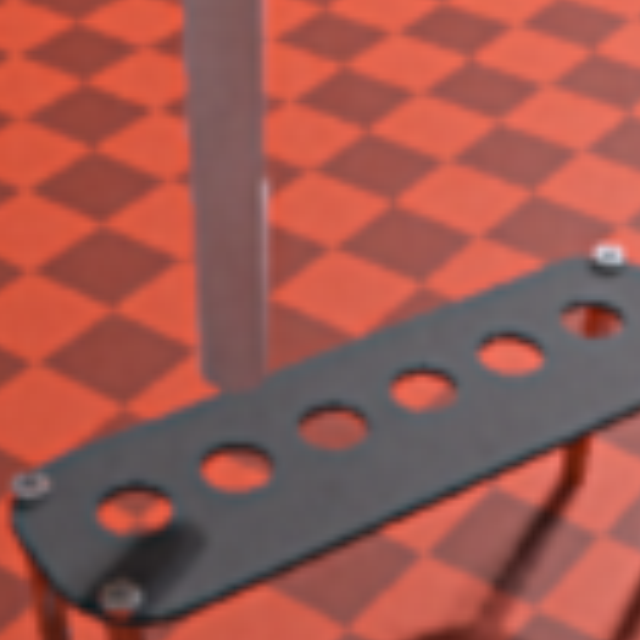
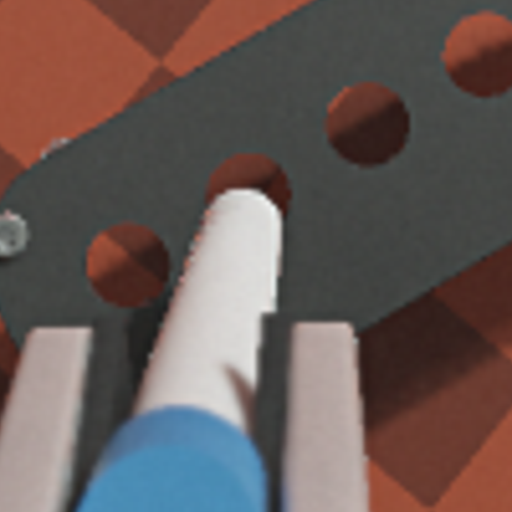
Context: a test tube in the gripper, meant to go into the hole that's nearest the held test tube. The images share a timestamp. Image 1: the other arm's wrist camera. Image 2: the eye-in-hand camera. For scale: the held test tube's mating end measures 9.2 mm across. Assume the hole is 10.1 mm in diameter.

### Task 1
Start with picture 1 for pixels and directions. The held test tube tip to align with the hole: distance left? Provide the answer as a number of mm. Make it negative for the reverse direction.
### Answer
0.1

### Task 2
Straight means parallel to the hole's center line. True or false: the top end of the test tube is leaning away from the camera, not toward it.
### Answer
True

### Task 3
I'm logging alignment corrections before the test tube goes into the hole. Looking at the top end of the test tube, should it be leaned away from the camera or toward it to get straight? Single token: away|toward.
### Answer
toward

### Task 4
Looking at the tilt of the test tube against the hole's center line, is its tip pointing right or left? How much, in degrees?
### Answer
Left, 0.8 degrees
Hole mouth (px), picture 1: [237, 465]
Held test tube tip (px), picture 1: [233, 374]
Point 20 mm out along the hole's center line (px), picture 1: [231, 343]
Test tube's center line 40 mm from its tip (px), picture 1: [224, 66]
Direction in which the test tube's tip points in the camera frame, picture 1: [-0.03, 0.70, 0.71]
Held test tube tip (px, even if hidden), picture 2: [241, 230]
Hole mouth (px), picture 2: [248, 195]
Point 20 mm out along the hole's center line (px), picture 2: [238, 237]
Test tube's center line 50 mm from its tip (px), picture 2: [215, 338]
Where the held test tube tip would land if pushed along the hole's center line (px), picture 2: [248, 199]
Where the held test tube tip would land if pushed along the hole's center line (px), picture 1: [237, 467]
